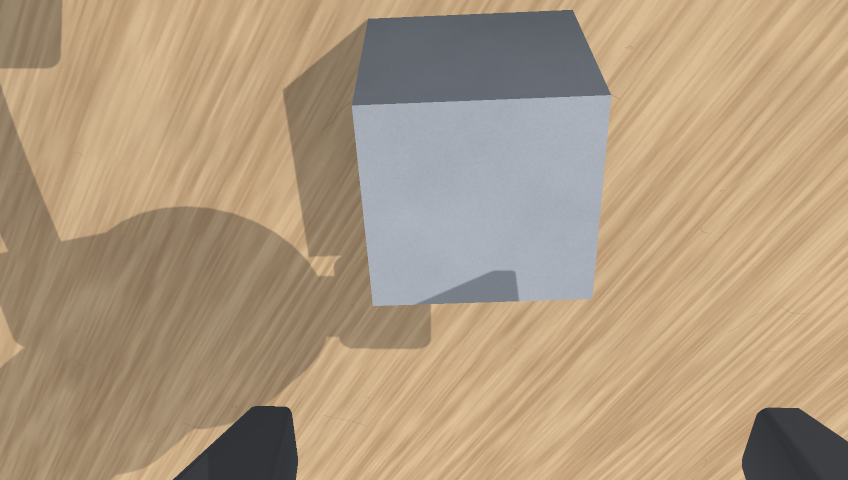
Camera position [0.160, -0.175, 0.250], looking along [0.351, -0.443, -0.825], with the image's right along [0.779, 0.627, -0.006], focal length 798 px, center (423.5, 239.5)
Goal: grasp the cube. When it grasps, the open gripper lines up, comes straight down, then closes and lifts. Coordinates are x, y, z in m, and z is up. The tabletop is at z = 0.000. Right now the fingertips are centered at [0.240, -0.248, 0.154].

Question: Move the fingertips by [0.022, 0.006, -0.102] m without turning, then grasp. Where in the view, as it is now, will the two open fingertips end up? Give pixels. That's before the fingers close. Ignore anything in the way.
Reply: [420, 184] and [696, 184]

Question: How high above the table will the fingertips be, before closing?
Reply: 0.052 m

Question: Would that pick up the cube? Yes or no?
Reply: No

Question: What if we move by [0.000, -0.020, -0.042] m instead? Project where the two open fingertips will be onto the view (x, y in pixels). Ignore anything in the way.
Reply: [272, 339] and [617, 340]

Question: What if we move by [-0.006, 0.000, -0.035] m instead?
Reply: [294, 292] and [674, 292]

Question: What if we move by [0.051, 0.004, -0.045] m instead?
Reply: [508, 373] and [836, 374]
